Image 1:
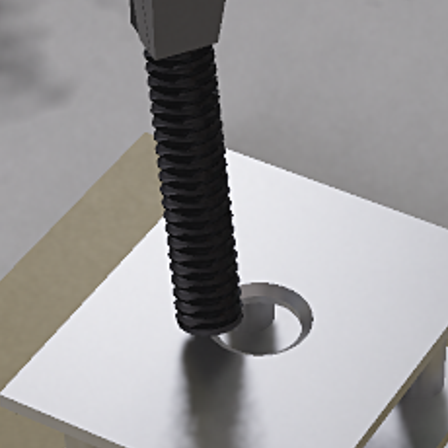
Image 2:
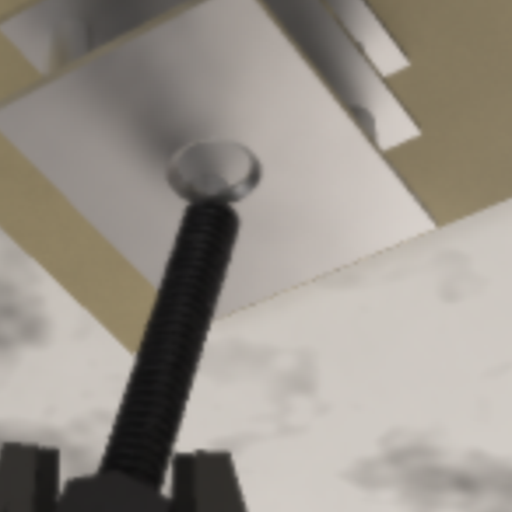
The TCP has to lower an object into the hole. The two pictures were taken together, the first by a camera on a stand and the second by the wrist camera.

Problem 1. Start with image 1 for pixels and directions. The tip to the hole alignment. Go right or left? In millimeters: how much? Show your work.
Tip at [210, 320], hole at [259, 318]
Gap along the axis ≈ 1.7 mm
Pushed straight in, it lands at [210, 335]
Its miss has a component of 48.7 px left
Scale that way ≈ 11.46 px/mm
Offset = 48.7 / 11.46 = 4.2 mm
So: 4.2 mm right
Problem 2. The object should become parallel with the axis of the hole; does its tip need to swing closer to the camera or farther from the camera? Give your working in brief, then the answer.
If it were straight, the object would be seen about 47° from end-on
It's seen about 60° from end-on
Its tail end leans 60 - 47 = 13° farther from the camera, so its tip points closer to the camera
So: farther
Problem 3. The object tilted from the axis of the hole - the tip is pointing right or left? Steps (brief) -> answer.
Tip at [210, 320]
20 mm back along its center line: [186, 113]
If it were straight, that would be at [205, 140]
The difference has a component of 19.7 px left
At about 12.19 px/mm, that's 19.7 / 12.19 = 1.6 mm
Its tail end leans asin(1.6 / 20) = 5° that way, so its tip points right
So: right
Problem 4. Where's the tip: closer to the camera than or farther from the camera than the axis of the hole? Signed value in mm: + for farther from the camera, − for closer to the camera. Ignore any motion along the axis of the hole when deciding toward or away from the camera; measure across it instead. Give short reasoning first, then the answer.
Image 1: tip at [210, 320], hole at [259, 318]
Image 2: tip at [212, 217], hole at [213, 173]
Let g be the gap along the axis, d the offset away from image 1's camera, and s the offset to the right in image 1
s ≈ -4.2 mm
In image 1 it looks -0.1 mm out along the axis: 0.73 g + 0.68 d + 0.01 s = -0.1
In image 2 it looks 4.6 mm out along the axis: 0.69 g - 0.34 d - 0.64 s = 4.6
Solving: g = 1.8 mm, d = -2.0 mm
So: -2.0
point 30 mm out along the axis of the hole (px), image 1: [256, 43]
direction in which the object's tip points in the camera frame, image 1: [0.09, 0.87, 0.49]
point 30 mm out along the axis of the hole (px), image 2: [220, 407]
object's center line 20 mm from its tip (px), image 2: [167, 361]
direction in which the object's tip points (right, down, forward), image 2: [0.31, -0.67, 0.67]
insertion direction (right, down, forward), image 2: [0.08, -0.71, 0.70]
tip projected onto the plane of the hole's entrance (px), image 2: [212, 205]
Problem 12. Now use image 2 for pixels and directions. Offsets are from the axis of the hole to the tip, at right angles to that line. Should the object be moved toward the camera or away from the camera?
toward the camera
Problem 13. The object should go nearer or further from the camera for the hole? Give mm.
Nearer, 4.7 mm.
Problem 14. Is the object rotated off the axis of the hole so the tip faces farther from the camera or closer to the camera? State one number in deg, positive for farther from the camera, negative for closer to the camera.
2
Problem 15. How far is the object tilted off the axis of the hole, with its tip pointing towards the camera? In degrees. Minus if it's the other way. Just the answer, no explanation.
-2
